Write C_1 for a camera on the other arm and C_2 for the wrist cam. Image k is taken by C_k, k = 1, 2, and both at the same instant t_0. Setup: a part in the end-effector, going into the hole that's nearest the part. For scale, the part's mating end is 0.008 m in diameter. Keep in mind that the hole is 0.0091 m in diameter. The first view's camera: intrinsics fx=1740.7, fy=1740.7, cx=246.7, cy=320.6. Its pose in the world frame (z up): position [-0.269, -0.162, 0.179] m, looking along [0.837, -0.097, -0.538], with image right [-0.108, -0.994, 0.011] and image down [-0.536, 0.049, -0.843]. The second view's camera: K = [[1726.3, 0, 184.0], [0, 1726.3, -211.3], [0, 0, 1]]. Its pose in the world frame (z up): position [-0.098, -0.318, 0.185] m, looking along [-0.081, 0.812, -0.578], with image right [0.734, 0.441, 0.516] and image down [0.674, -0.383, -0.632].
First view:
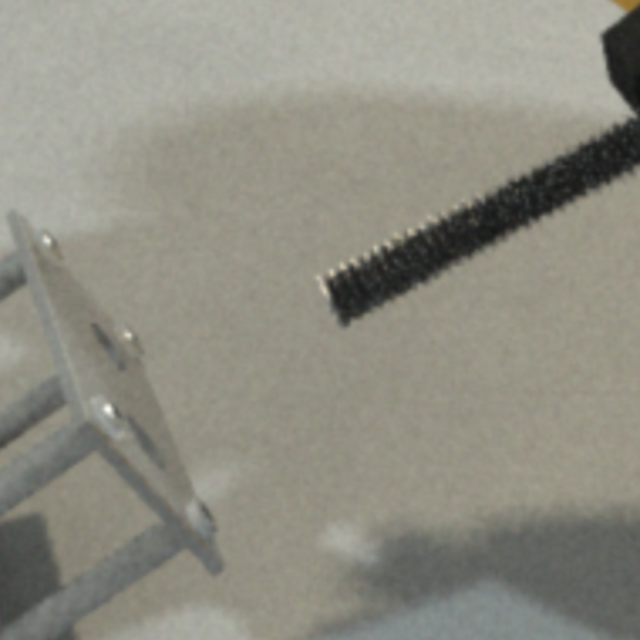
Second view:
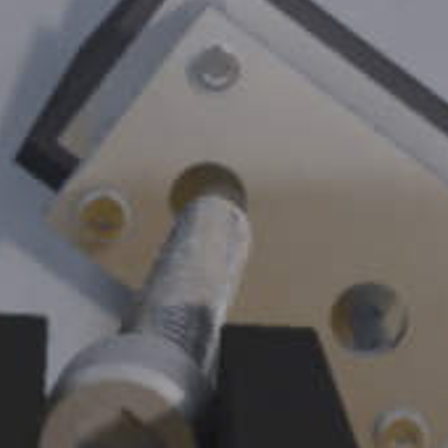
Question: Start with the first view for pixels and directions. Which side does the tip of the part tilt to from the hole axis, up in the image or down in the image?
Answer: Up

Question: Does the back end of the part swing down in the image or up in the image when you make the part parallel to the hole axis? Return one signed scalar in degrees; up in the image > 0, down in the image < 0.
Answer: +7

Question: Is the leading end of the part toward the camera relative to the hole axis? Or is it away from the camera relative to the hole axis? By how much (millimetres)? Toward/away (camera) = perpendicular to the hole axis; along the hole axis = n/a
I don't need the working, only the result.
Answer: 6.3 mm toward

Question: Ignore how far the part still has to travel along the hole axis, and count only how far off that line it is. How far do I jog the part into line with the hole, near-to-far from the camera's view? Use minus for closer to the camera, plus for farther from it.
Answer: +6.3 mm

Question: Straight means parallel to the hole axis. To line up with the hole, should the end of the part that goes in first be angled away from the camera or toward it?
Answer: toward
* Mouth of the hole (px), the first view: [146, 443]
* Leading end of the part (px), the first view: [329, 302]
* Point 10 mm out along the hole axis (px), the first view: [207, 401]
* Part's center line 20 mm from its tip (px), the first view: [467, 230]
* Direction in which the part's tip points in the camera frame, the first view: [-0.87, 0.46, 0.19]
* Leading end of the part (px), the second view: [212, 235]
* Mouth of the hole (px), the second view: [207, 200]
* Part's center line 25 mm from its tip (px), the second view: [178, 315]
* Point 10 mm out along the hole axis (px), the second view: [209, 228]
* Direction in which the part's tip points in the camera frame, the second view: [0.13, -0.02, 0.99]
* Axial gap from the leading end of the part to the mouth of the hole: 31.3 mm
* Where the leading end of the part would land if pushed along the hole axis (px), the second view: [205, 146]
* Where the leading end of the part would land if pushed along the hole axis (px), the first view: [132, 438]

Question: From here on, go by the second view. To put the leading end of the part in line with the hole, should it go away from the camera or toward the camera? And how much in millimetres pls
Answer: 6.5 mm away
